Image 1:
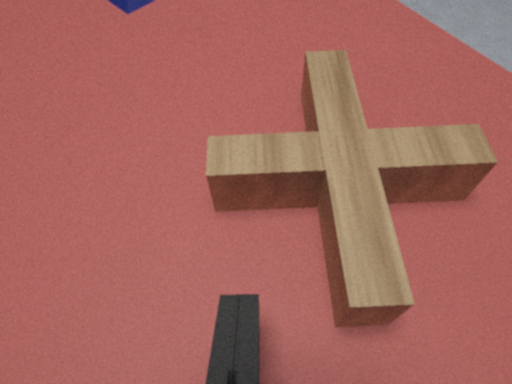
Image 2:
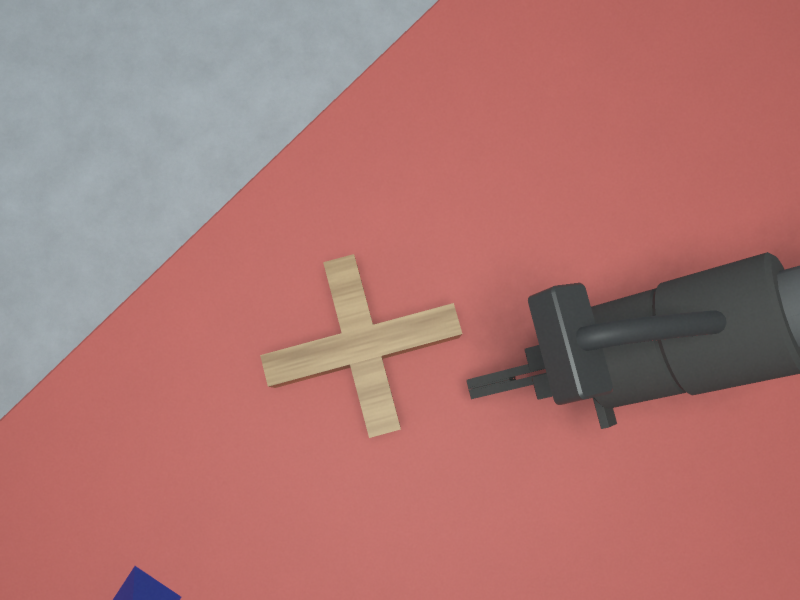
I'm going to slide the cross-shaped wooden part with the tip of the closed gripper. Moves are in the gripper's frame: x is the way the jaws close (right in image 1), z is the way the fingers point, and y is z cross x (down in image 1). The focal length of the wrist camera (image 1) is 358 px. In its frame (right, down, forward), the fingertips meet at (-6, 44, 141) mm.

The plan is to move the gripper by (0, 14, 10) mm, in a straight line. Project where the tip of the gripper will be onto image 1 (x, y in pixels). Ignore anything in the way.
(242, 315)

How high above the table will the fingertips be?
12 mm

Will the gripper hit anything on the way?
No

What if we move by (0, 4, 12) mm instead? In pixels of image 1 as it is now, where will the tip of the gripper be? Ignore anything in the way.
(242, 293)

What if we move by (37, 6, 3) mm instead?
(332, 309)
